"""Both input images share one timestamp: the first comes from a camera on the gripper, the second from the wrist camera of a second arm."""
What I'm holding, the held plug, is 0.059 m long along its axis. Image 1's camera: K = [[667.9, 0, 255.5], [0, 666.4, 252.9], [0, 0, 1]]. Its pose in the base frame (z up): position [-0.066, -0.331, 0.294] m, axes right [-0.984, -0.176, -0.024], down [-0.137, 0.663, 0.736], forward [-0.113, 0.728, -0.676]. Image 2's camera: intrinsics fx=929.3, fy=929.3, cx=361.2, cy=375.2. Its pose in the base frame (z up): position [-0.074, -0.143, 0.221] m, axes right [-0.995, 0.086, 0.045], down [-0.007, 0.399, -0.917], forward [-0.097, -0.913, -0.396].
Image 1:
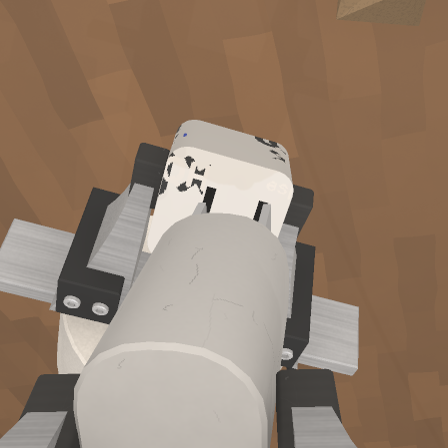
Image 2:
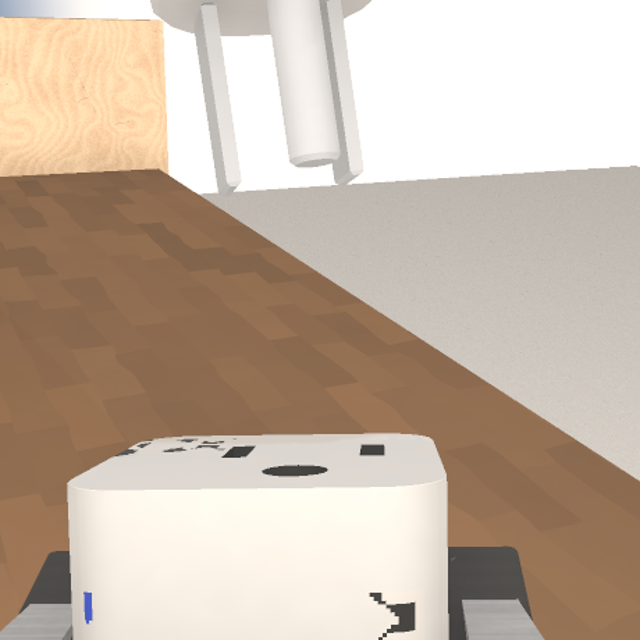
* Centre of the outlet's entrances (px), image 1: (228, 226)
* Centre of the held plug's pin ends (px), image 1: (235, 241)
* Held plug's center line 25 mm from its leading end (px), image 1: (215, 302)
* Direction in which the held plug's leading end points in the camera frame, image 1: [0.11, -0.42, 0.90]
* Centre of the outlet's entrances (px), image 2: (301, 459)
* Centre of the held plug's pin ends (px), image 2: (301, 175)
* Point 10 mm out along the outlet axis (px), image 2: (298, 348)
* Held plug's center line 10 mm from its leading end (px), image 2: (287, 73)
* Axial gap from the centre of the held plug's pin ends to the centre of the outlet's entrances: 26.5 mm
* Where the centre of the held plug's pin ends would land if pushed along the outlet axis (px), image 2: (307, 444)
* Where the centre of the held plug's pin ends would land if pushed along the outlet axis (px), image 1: (238, 190)
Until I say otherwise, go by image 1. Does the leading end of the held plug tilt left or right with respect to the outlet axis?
Right
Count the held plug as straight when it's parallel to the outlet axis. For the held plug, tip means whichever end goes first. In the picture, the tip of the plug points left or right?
right
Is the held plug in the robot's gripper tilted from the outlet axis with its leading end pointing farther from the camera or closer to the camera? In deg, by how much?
2° farther
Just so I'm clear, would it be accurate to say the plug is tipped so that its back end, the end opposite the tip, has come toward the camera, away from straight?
Yes
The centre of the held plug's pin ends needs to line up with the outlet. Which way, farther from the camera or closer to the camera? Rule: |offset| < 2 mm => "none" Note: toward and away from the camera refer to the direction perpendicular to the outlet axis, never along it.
Farther
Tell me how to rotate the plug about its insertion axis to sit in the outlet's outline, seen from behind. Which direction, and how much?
Clockwise, 18 degrees
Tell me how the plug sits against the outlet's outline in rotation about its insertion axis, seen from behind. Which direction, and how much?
Counterclockwise, 18 degrees
